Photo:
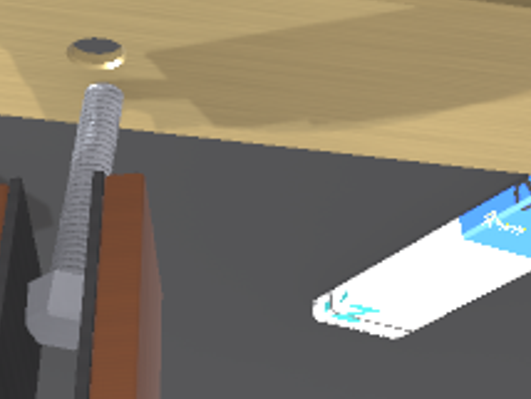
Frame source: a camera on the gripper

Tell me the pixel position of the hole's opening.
[96, 53]
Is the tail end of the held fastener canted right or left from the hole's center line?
Left
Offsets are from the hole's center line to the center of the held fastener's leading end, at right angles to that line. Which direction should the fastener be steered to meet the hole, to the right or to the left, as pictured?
It should be steered to the left.
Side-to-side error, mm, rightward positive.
1.0 mm
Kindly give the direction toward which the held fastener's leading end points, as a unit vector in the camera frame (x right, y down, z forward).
[0.08, -0.70, 0.71]
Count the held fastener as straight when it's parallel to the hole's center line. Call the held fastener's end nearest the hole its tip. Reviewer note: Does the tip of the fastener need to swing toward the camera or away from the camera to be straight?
The tip needs to swing 6.1° toward the camera.
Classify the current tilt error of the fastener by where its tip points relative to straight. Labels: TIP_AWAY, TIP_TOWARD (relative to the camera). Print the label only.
TIP_AWAY
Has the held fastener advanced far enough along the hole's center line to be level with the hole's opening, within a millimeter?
Yes
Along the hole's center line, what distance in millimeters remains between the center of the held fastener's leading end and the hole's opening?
0.4 mm
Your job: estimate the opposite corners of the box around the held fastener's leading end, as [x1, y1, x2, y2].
[85, 81, 123, 105]
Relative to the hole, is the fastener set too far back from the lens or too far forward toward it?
Too far back from the lens, 6.8 mm.
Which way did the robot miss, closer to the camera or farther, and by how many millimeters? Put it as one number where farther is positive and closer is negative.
+6.8 mm
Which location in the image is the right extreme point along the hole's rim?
[122, 55]
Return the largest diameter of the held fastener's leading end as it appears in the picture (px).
39 px
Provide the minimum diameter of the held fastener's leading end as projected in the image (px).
23 px
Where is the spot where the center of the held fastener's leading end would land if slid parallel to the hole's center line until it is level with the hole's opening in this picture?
[104, 90]
